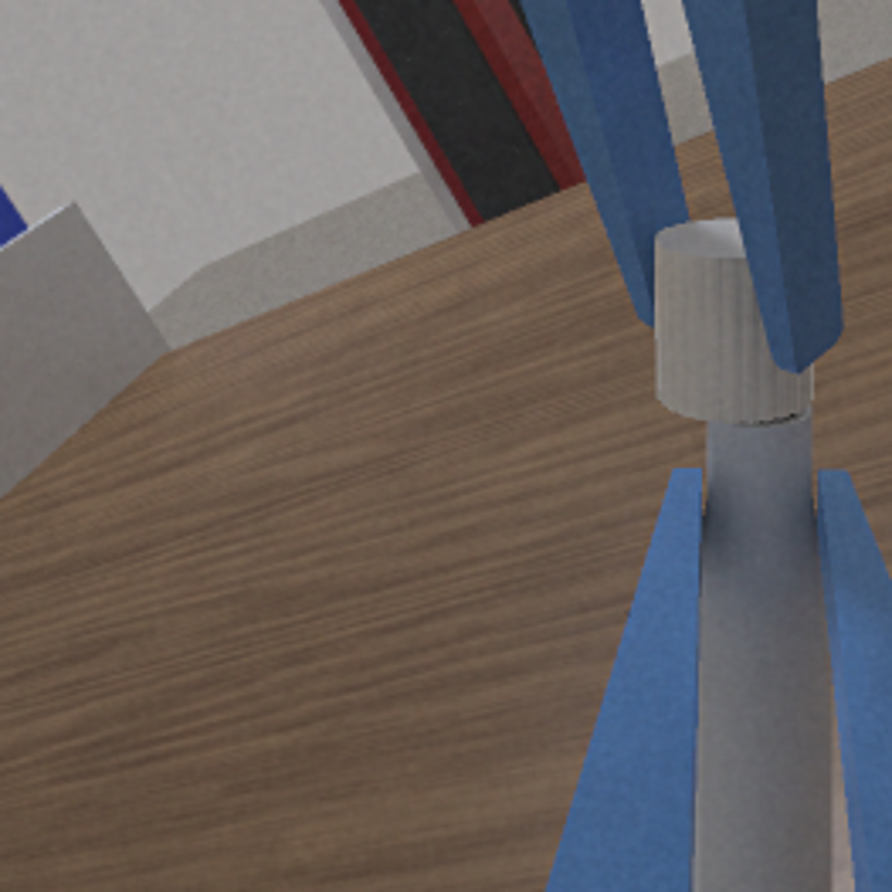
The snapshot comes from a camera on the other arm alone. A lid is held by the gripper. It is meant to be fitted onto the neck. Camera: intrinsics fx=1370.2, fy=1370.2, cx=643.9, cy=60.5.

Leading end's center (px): [734, 393]
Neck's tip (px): [759, 405]
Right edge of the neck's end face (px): [812, 406]
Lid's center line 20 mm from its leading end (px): [733, 241]
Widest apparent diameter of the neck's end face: 105 px
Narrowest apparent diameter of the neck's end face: 39 px
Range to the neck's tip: 18.2 cm
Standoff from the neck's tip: 1.2 mm
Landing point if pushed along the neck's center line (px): [734, 402]
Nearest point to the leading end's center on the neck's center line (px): [759, 396]
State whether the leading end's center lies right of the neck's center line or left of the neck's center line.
Left
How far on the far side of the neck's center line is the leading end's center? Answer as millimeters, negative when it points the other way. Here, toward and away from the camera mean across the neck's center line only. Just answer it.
1.1
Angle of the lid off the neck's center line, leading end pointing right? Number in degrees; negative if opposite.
0.0
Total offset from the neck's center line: 3.3 mm
